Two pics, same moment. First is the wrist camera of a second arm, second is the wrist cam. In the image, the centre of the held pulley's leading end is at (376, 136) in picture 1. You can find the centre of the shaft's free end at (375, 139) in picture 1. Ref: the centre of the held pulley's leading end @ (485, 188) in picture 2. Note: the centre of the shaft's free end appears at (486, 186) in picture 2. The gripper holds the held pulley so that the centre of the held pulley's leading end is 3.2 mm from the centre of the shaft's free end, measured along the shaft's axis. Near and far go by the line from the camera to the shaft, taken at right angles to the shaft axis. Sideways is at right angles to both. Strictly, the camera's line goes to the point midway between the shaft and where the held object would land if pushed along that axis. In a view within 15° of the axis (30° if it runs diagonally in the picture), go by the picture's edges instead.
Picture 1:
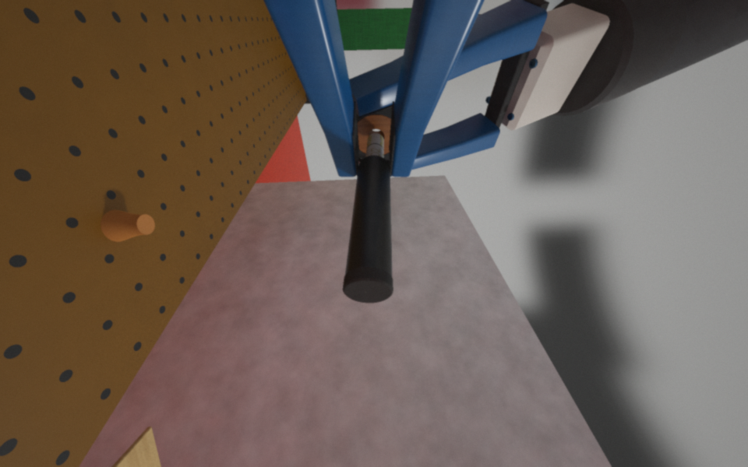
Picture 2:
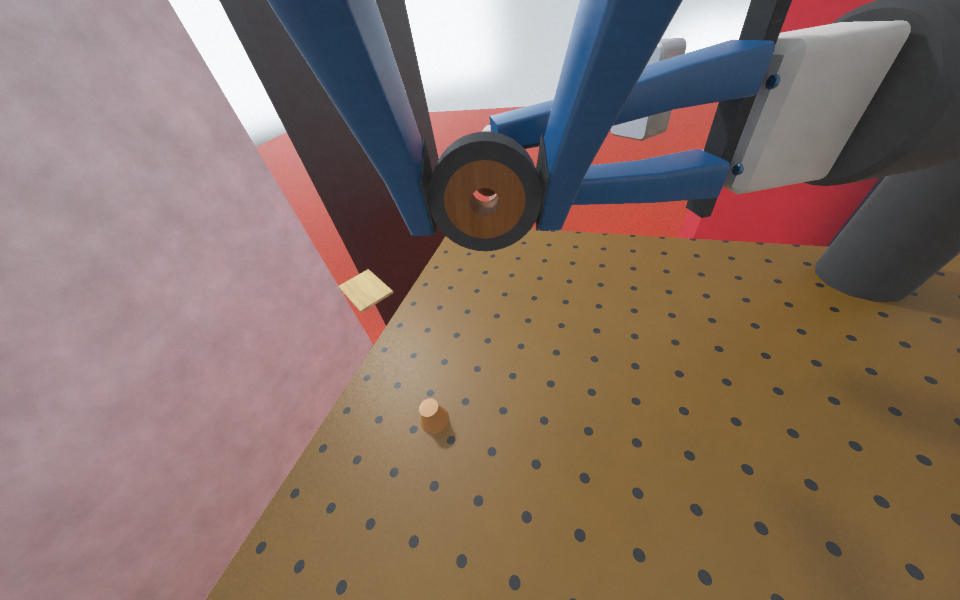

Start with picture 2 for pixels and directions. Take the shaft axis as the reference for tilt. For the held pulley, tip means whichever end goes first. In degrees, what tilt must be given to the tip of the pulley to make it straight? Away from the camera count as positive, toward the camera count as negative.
-3°
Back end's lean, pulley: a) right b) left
a
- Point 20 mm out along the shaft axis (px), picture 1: (376, 123)
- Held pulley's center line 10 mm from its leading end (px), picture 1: (376, 126)
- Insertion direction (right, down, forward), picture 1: [-0.03, 0.75, -0.66]
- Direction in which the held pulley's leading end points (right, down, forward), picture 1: [-0.02, 0.84, -0.54]
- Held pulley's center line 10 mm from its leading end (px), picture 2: (484, 199)
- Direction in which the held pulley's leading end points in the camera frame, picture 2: [0.03, -0.65, 0.76]
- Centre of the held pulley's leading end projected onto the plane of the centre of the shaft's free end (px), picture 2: (486, 185)
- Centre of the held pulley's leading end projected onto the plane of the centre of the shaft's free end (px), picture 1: (376, 139)
